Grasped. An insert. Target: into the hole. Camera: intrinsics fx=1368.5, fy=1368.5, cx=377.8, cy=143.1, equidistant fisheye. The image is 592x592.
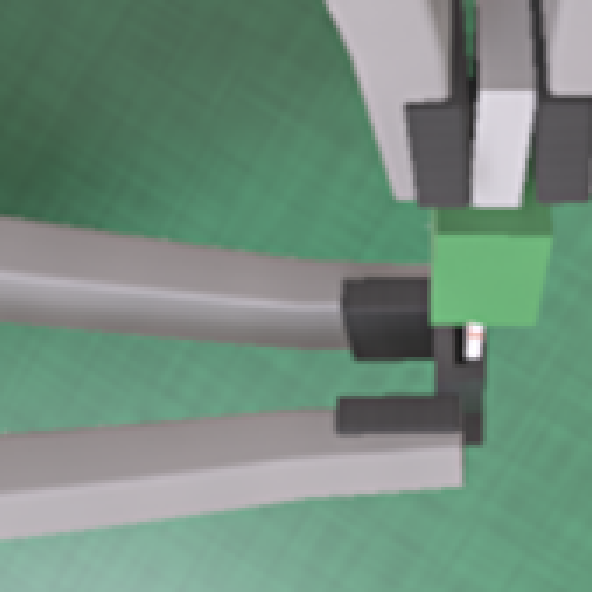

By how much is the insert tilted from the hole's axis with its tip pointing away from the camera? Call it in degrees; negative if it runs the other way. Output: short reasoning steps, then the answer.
Tip at (472, 334)
50 mm back along its center line: (494, 140)
If it were straight, that would be at (473, 140)
The difference has a component of 0.4 px nearer to the camera
At about 7.19 px/mm, that's 0.4 / 7.19 = 0.1 mm
Its rear end leans asin(0.1 / 50) = 0° that way
Answer: 0

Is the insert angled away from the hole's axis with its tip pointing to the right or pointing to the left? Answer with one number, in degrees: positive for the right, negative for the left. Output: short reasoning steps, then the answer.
Tip at (472, 334)
50 mm back along its center line: (494, 140)
If it were straight, that would be at (473, 140)
The difference has a component of 20.9 px to the right
At about 8.71 px/mm, that's 20.9 / 8.71 = 2.4 mm
Its rear end leans asin(2.4 / 50) = 3° that way, so its tip points to the left
Answer: -3

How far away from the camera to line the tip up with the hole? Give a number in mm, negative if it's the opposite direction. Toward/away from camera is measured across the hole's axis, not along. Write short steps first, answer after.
Tip at (472, 334), hole at (459, 338)
Gap along the axis ≈ 4.2 mm
Pushed straight in, it lands at (472, 347)
Its miss has a component of 9.0 px nearer to the camera
Scale that way ≈ 6.02 px/mm
Offset = 9.0 / 6.02 = 1.5 mm
Answer: 1.5

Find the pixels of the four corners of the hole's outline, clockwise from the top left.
(453, 313), (466, 313), (466, 363), (453, 363)

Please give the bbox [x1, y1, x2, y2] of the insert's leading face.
[466, 310, 478, 359]

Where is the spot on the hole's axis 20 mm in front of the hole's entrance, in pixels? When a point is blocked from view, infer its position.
(459, 273)

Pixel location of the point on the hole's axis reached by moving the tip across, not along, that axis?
(459, 325)

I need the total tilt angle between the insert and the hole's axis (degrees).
3°
